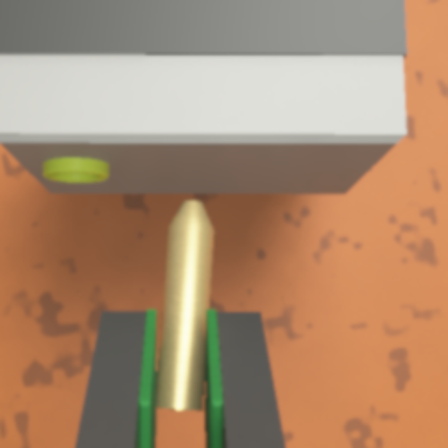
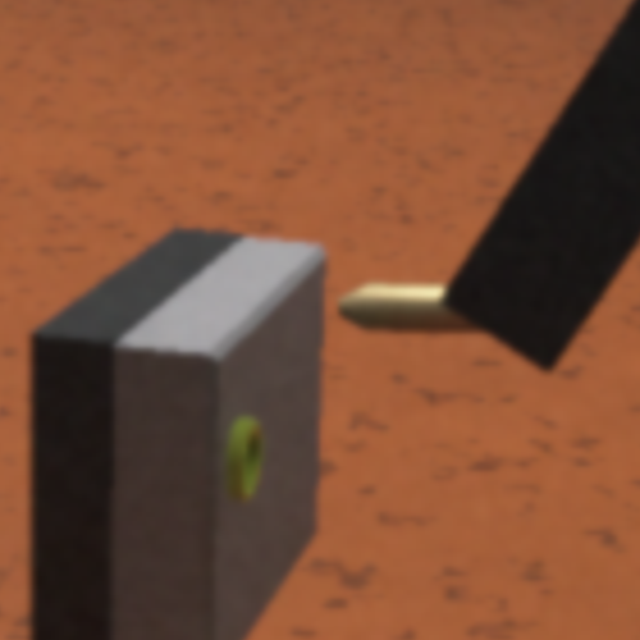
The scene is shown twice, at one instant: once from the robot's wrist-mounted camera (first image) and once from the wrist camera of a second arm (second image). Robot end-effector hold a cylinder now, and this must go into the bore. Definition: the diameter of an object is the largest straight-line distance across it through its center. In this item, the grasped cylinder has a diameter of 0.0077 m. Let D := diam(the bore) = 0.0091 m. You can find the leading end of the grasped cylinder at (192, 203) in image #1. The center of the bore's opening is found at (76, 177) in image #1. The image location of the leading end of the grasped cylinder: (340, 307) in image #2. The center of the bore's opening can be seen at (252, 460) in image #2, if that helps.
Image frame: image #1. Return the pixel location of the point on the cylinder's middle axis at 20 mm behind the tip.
(184, 321)
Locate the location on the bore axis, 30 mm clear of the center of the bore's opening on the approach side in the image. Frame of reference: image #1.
(70, 335)
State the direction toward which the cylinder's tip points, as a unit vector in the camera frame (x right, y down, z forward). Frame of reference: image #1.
[0.07, -0.95, 0.29]
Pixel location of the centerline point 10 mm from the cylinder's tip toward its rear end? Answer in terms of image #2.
(400, 308)
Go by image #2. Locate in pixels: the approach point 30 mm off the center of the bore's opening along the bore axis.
(444, 479)
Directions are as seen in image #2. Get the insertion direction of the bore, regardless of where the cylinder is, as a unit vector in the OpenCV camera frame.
[-0.99, -0.09, 0.09]
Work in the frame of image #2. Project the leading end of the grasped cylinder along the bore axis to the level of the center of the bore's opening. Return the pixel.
(292, 303)
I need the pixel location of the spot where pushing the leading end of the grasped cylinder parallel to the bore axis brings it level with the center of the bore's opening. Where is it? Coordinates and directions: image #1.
(193, 157)
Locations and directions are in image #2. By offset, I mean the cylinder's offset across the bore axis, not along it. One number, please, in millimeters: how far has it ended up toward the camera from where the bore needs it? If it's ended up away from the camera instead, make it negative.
-15.9 mm
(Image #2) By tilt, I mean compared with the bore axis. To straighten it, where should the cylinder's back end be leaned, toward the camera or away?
It should be leaned away from the camera.
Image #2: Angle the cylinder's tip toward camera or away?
toward
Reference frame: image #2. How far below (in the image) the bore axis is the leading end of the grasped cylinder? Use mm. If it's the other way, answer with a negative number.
-25.3
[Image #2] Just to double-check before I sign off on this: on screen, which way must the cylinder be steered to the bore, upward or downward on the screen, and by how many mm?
Downward, 25.3 mm
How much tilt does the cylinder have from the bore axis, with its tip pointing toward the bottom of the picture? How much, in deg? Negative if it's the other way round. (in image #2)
4
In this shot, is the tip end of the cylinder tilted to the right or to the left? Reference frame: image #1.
It's tilted to the right.
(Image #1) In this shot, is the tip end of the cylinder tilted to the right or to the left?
It's tilted to the right.
